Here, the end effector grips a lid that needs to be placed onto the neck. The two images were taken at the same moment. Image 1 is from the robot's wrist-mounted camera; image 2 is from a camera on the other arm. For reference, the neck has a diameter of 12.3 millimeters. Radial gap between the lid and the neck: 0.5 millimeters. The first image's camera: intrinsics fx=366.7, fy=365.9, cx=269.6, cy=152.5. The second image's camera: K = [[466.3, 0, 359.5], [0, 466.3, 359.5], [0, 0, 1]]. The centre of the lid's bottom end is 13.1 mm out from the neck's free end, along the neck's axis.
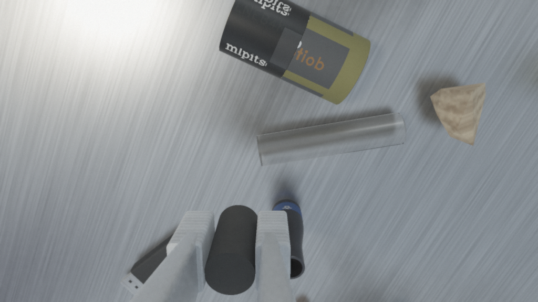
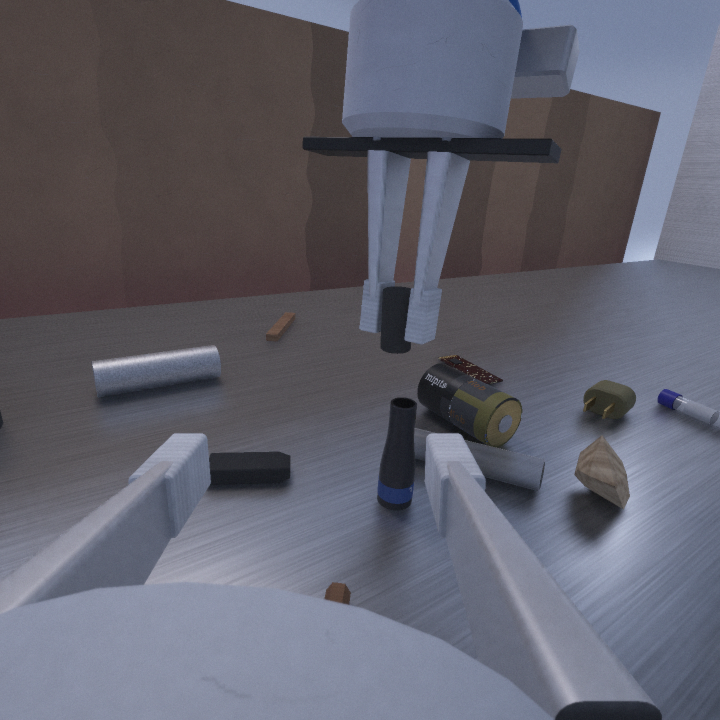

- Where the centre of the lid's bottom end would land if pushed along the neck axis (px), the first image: (241, 207)
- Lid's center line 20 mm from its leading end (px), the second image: (397, 311)
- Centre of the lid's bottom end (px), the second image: (395, 348)
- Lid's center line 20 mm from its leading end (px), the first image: (233, 253)
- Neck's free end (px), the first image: (291, 268)
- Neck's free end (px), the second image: (403, 402)
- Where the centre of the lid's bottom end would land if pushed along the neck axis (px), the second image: (393, 371)
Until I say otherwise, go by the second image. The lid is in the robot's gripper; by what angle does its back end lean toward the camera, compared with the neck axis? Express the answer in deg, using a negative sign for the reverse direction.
1
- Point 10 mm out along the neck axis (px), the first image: (292, 282)
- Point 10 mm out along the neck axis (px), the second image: (405, 383)
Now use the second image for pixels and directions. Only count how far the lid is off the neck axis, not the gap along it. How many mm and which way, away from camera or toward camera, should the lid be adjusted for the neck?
36.3 mm toward the camera.
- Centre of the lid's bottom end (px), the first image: (239, 222)
